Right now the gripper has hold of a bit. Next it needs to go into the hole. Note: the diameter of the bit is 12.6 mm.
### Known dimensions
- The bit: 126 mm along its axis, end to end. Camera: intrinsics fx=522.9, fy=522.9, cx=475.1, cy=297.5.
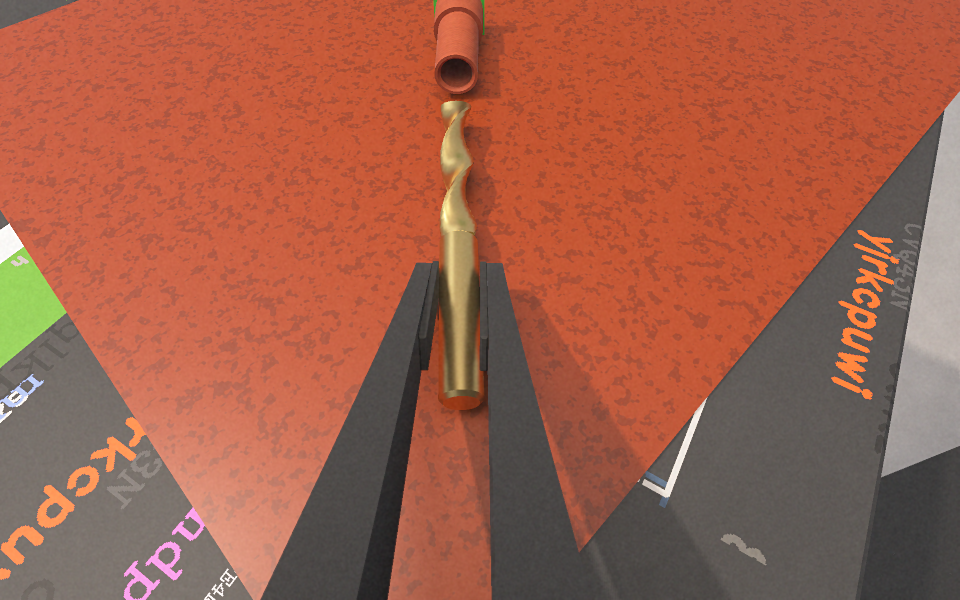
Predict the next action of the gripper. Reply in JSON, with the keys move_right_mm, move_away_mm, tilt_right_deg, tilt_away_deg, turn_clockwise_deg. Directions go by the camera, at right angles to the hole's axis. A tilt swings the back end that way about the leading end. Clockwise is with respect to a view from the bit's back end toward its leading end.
{"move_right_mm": -0.5, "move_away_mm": -1.6, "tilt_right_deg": -2, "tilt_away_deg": 0, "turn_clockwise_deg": 0}

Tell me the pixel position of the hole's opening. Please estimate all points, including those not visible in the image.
(456, 75)

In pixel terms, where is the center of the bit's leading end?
(455, 106)

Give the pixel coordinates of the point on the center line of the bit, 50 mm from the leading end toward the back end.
(457, 197)

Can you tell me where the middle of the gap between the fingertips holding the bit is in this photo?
(459, 275)

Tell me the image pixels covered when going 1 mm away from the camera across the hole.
2.2

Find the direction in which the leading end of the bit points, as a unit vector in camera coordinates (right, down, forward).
[-0.03, -0.83, 0.55]

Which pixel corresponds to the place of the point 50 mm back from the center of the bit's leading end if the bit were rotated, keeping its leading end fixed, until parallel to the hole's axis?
(451, 197)

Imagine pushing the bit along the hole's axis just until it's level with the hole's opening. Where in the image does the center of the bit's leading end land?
(457, 78)
